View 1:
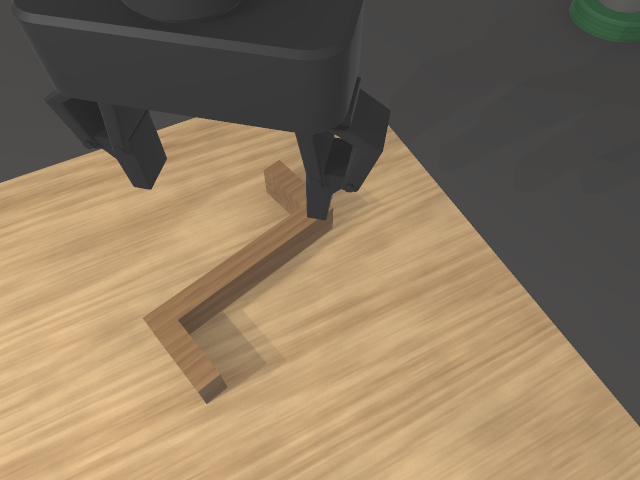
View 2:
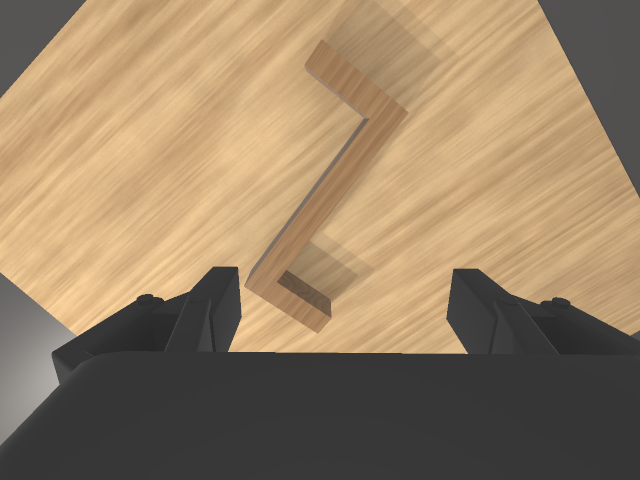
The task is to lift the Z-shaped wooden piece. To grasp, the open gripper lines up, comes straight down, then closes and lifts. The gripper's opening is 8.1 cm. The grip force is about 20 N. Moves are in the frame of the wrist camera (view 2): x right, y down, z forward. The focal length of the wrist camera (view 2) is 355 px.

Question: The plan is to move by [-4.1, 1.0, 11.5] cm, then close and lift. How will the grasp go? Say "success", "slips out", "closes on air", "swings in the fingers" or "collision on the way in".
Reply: success

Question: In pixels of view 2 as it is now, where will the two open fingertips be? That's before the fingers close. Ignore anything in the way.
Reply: [218, 282] and [332, 283]

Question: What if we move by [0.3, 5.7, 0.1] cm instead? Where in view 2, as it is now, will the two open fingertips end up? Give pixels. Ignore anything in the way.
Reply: [248, 439] and [457, 440]

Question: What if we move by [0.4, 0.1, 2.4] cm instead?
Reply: [259, 286] and [438, 287]
